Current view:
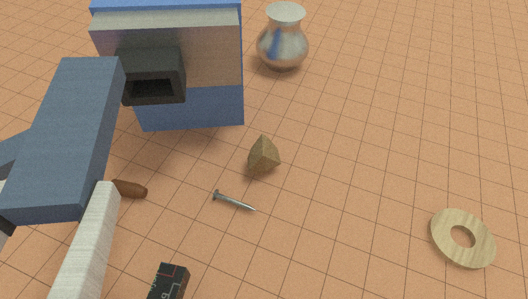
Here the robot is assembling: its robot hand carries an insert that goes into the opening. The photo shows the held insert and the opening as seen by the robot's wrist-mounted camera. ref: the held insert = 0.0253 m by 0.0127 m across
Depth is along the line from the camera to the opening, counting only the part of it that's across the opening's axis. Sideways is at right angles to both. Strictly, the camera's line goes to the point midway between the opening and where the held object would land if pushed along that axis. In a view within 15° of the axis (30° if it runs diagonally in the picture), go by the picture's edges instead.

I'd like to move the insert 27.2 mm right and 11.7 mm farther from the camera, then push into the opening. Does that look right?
Yes. It's already straight, so go ahead.
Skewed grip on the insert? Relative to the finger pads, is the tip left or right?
left
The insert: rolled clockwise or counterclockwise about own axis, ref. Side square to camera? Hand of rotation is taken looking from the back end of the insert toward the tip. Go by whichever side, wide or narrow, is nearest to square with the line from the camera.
counterclockwise
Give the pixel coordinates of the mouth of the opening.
(149, 89)
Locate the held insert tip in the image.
(95, 67)
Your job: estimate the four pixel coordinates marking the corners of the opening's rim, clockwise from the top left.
(122, 81), (169, 79), (174, 96), (130, 99)
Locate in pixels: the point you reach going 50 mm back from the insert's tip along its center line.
(69, 146)
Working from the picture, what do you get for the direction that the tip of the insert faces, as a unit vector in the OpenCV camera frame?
[-0.12, -0.80, 0.59]
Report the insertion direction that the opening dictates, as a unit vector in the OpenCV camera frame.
[-0.12, -0.80, 0.59]
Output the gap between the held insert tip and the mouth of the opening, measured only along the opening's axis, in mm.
8.8 mm
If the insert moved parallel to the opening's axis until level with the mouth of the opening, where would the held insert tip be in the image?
(99, 57)
